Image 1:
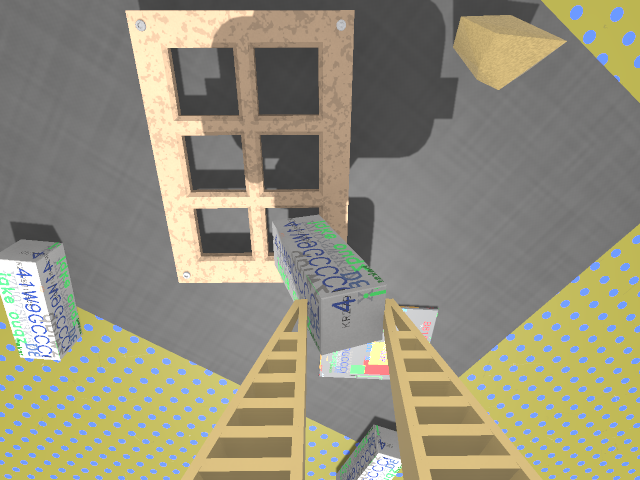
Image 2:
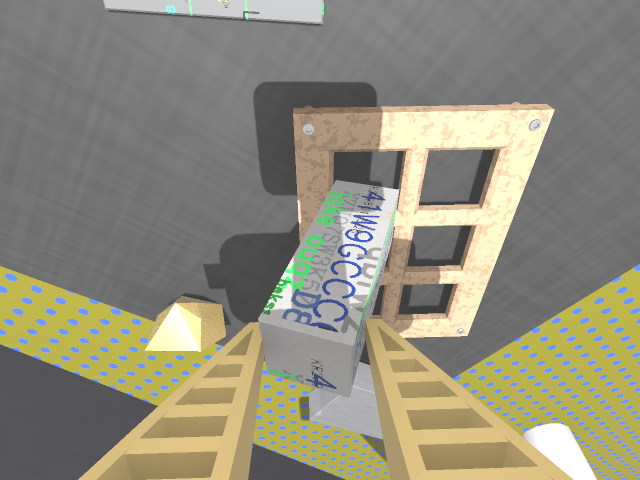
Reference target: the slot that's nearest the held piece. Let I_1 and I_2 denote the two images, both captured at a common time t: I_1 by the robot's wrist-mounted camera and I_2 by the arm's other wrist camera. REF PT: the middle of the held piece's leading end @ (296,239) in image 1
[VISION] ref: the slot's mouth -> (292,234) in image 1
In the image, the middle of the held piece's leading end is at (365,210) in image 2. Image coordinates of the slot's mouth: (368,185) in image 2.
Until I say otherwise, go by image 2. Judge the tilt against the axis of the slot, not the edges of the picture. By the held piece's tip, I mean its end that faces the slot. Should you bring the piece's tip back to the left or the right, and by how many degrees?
The left, 19°

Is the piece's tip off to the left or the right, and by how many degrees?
The right, 19°

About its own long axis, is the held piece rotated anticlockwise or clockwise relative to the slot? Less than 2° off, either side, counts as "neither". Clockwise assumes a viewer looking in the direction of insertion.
neither

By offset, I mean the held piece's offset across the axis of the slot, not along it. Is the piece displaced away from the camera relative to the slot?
Yes

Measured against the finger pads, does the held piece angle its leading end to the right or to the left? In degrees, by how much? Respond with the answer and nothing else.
right, 19°

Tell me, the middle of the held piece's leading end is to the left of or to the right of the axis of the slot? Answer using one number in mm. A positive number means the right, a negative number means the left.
-3.5

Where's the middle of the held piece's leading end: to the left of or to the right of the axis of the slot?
left
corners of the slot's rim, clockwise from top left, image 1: (264,209), (319,209), (319,257), (267,257)
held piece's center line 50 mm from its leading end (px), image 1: (332,290)
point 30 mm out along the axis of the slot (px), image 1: (289,261)
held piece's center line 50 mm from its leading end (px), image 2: (328,303)
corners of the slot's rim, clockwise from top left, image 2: (334,154), (407,153), (398,213), (332,215)
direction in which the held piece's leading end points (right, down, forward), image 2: [0.30, -0.60, 0.74]
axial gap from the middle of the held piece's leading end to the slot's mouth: 13.4 mm
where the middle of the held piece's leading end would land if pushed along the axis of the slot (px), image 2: (361,192)
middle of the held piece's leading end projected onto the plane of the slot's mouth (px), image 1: (297,228)

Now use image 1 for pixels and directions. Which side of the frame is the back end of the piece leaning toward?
Right

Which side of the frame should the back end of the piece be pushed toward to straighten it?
Left
